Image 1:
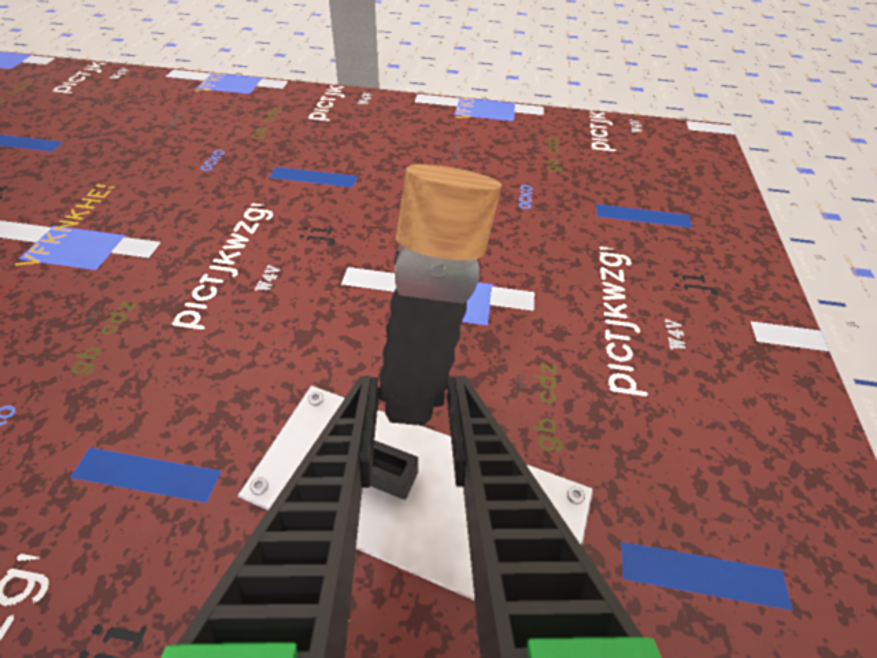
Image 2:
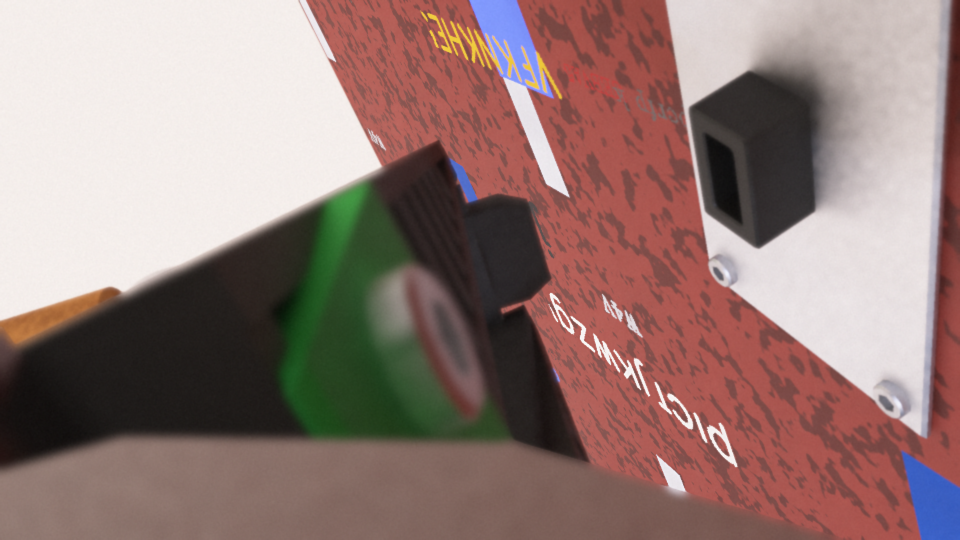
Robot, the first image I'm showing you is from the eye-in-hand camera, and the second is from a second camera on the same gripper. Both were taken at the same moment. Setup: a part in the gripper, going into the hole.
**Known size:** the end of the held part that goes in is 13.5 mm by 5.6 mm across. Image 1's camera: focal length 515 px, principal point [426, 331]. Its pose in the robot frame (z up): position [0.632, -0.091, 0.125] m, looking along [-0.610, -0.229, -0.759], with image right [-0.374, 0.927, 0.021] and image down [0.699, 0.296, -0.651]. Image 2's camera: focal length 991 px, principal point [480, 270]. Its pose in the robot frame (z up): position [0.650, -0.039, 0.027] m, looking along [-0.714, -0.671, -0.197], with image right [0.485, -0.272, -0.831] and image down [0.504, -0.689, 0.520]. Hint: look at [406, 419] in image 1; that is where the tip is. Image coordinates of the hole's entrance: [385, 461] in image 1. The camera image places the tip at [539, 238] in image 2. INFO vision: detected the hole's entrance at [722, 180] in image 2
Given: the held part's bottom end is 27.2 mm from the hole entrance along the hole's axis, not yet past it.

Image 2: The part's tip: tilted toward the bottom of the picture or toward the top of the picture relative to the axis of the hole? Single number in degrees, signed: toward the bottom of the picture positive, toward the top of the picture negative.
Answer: 15.3

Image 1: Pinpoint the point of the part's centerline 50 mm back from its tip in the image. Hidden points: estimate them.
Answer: [437, 263]

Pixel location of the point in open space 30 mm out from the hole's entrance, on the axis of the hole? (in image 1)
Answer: [381, 413]

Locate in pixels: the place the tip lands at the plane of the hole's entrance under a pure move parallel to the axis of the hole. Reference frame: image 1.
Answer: [407, 462]

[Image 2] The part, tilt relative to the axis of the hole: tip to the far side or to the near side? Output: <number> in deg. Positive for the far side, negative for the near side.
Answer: -14.0

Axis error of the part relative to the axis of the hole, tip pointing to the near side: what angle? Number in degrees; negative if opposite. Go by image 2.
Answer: 14.0

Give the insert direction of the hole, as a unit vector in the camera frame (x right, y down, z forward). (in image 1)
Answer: [-0.02, 0.65, 0.76]

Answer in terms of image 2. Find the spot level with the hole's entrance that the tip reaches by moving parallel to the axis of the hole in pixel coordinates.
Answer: [705, 134]

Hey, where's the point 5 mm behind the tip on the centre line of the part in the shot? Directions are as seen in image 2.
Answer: [501, 250]

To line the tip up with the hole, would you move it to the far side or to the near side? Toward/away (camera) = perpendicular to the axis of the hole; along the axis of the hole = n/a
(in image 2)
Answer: far side

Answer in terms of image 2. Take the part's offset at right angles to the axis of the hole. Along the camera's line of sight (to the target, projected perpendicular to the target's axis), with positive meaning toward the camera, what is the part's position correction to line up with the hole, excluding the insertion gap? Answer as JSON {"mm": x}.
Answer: {"mm": -3.2}

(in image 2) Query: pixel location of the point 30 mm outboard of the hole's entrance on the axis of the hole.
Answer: [543, 295]

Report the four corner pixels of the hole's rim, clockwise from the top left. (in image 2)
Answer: [702, 132], [732, 150], [742, 227], [714, 207]

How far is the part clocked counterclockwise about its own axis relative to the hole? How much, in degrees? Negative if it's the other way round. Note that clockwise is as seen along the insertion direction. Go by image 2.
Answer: 22.9
